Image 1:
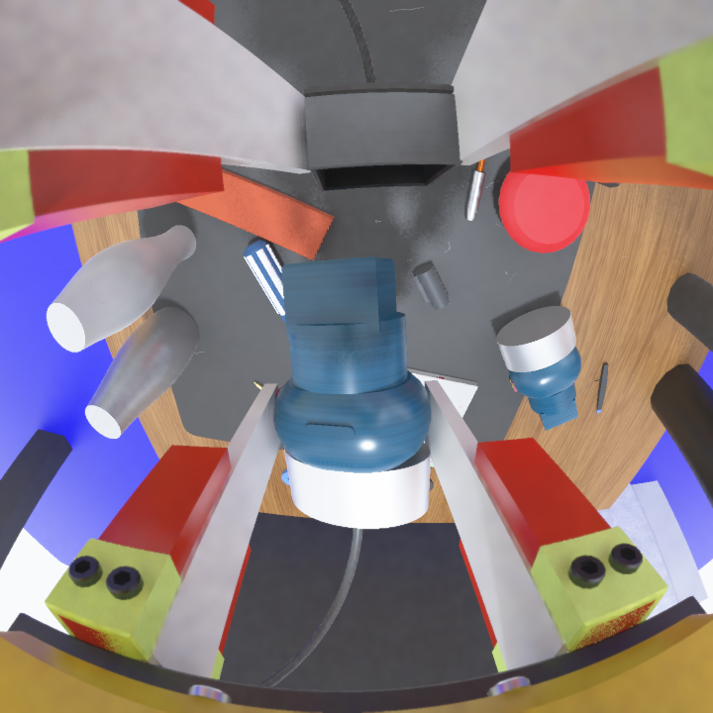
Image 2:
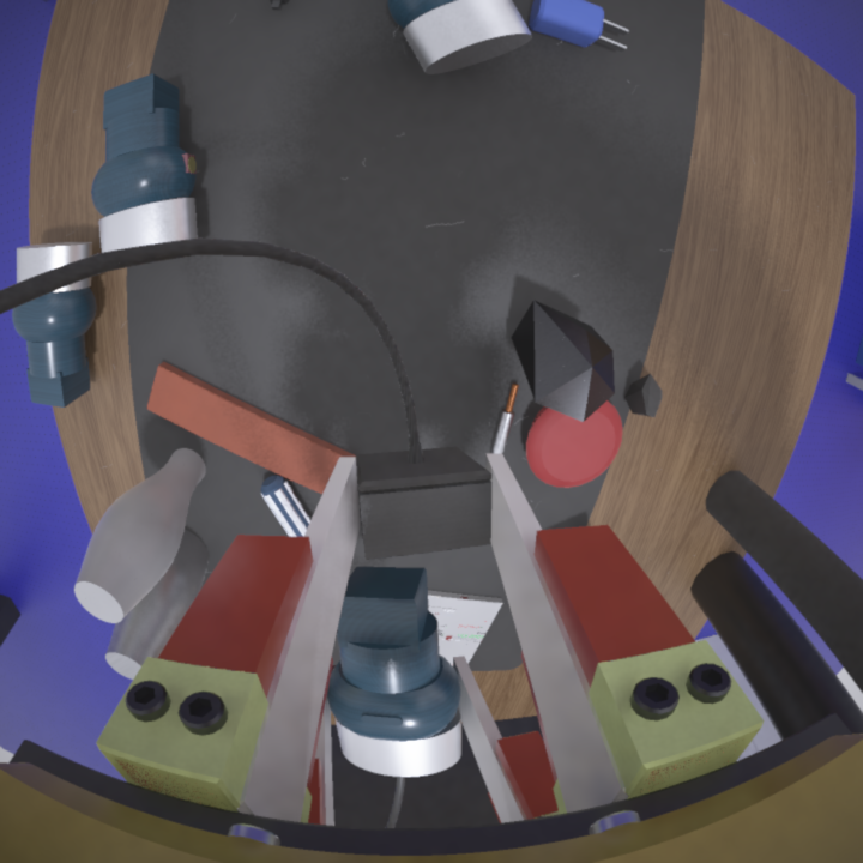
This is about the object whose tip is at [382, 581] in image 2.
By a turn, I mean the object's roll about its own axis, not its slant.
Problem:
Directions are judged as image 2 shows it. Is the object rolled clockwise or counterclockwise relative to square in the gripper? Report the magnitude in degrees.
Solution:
Clockwise, 17°

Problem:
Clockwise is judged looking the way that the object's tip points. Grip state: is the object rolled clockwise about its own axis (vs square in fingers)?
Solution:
No
